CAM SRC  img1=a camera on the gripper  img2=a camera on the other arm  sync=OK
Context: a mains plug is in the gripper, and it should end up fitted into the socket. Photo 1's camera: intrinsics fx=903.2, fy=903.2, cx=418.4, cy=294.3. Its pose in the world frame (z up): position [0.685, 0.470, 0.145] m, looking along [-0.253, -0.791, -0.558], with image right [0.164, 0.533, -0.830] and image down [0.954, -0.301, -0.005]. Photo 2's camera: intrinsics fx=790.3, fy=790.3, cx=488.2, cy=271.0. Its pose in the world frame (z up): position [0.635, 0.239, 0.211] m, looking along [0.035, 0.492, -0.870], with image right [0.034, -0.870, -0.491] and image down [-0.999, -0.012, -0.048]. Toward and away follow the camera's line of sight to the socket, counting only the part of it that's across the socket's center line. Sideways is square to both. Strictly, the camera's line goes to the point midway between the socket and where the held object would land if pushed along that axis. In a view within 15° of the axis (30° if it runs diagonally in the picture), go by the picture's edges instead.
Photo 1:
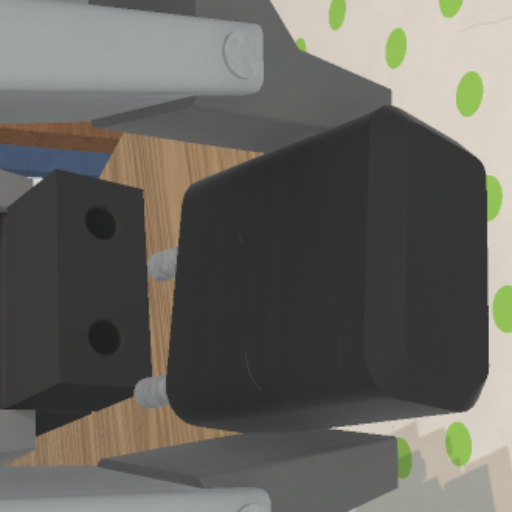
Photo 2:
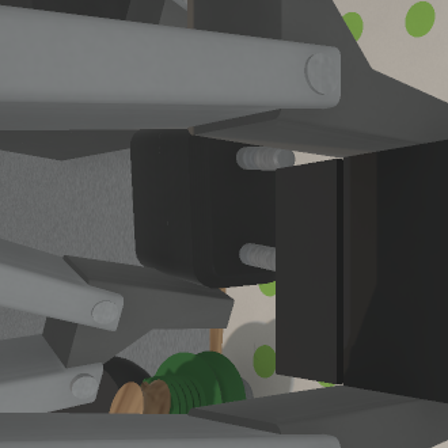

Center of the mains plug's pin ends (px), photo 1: (151, 329)
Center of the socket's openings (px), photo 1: (104, 278)
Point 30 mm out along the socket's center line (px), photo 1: (217, 212)
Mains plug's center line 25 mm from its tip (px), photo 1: (266, 300)
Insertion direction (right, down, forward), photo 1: [-0.73, 0.29, 0.62]
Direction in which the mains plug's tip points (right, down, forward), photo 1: [-0.77, 0.18, 0.61]
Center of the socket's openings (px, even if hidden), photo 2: (314, 271)
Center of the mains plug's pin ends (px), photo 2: (287, 210)
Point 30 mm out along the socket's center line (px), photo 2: (229, 271)
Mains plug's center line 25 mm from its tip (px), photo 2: (228, 204)
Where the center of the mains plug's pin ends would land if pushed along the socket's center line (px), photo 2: (320, 207)
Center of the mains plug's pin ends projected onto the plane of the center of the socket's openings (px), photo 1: (113, 348)

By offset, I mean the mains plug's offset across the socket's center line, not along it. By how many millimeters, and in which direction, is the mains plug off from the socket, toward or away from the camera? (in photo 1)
5 mm toward the camera

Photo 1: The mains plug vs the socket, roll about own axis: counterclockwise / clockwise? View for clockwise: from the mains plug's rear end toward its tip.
Clockwise

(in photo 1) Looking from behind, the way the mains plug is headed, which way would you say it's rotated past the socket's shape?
Clockwise.

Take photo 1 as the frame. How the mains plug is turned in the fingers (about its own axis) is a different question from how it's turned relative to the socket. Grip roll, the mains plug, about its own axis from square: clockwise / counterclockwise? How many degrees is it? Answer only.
14 degrees clockwise

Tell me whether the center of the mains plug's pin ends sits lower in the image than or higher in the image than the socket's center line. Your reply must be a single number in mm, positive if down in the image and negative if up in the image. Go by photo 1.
10
